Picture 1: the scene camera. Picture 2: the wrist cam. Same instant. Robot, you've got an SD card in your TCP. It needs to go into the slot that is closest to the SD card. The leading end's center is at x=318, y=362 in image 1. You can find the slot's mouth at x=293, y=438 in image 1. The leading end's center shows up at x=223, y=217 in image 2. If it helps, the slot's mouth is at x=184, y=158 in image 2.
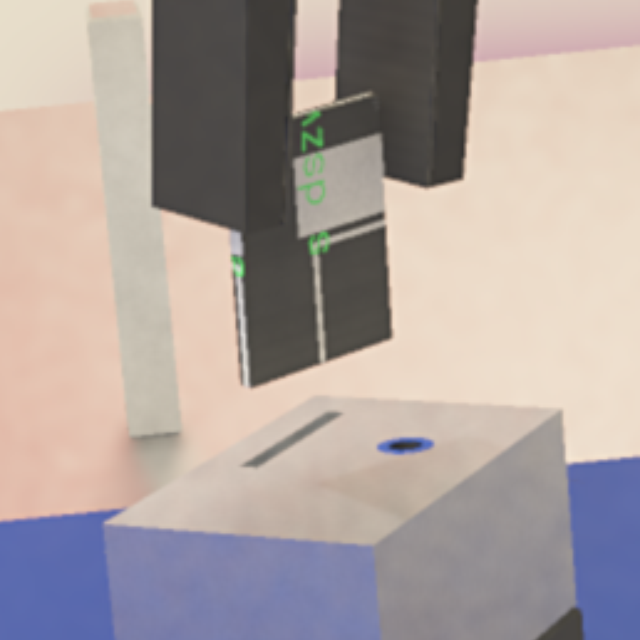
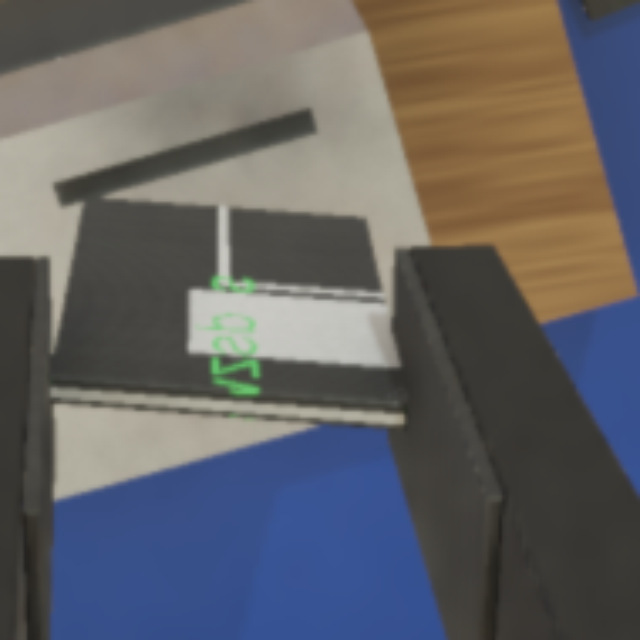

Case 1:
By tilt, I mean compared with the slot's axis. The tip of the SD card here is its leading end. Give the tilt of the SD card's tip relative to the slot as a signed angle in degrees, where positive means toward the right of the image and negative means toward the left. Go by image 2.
+2°

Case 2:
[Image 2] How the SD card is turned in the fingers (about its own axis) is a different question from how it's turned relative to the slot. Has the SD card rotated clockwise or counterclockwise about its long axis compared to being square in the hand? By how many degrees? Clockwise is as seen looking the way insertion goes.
clockwise, 4°

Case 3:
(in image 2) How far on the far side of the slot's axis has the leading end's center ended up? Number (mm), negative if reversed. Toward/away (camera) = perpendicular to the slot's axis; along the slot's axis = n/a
3

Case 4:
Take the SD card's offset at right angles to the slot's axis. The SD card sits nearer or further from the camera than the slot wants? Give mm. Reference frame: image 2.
Further, 3 mm.

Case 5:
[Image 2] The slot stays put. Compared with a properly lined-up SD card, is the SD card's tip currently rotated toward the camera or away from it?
The tip is rotated 3° toward the camera.

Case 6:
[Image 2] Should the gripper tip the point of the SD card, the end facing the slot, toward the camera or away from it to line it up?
Away from it

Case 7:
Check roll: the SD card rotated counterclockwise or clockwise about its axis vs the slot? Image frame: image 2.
clockwise

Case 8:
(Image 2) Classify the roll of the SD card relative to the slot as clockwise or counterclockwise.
clockwise
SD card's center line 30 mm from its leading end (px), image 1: x=302, y=129
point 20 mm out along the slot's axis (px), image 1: x=279, y=283
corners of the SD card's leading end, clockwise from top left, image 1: x=240, y=386, x=381, y=336, x=393, y=339, x=252, y=389
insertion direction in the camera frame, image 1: [0.10, 0.97, 0.20]
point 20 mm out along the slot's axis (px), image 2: x=189, y=234
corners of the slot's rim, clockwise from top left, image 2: x=51, y=183, x=310, y=107, x=318, y=133, x=60, y=208
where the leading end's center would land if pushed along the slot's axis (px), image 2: x=219, y=182
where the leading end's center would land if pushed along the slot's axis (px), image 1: x=324, y=434

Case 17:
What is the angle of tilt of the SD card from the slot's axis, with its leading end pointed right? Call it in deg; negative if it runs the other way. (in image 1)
-1

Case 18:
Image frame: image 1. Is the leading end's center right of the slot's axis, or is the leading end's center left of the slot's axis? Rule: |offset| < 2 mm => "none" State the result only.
right

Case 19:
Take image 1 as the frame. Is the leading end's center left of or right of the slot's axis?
right
